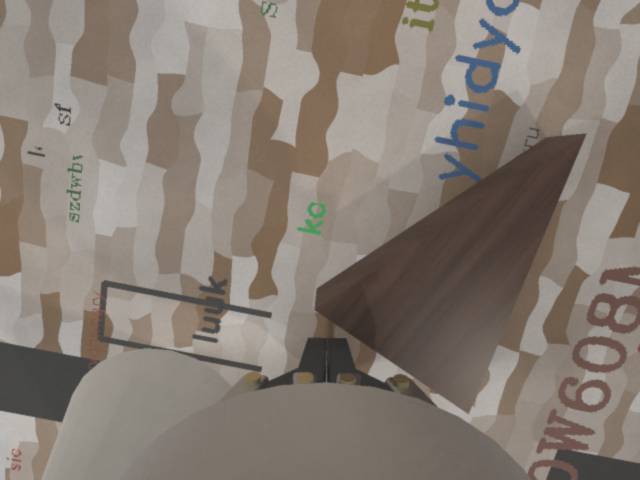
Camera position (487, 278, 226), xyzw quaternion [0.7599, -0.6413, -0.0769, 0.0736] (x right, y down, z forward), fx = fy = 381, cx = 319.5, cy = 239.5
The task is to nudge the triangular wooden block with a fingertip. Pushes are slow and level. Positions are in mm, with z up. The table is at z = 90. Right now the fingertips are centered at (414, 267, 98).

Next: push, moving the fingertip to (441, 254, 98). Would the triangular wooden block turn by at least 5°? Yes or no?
Yes

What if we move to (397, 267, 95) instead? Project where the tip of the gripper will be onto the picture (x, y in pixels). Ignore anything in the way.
(317, 396)

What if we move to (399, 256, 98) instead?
(348, 401)
